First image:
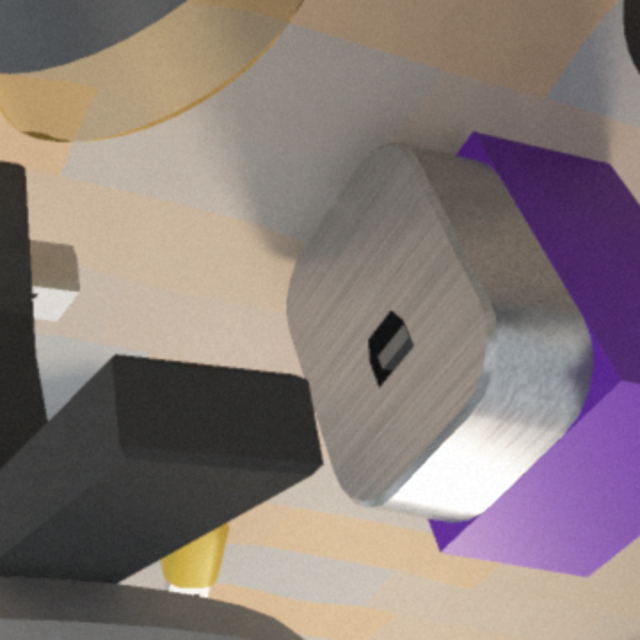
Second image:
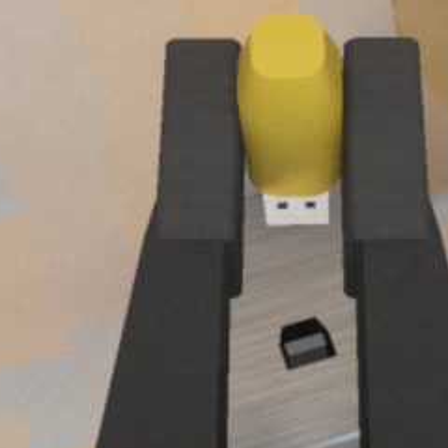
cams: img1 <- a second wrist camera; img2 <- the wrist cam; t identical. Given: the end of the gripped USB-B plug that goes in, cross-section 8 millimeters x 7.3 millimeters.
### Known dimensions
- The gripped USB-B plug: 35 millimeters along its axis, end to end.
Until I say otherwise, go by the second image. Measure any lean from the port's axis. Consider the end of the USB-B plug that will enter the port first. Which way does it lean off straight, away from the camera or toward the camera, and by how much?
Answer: Away from the camera, 4°
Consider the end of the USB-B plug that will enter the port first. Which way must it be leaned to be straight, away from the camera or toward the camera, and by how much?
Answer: Toward the camera, 4°
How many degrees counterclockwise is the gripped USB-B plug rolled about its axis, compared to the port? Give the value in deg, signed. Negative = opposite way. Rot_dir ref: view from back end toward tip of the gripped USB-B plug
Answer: -17
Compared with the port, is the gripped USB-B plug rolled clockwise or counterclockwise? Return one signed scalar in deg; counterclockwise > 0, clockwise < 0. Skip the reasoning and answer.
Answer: -17
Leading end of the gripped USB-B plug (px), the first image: [68, 281]
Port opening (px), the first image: [387, 345]
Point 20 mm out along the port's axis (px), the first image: [247, 318]
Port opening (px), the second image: [305, 342]
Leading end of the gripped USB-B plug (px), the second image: [297, 200]
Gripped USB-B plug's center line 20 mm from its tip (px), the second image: [292, 120]
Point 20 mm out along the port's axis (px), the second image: [302, 286]
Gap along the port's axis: 44.4 mm
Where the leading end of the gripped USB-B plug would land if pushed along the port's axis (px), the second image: [305, 341]
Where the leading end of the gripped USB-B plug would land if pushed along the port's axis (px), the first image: [387, 345]
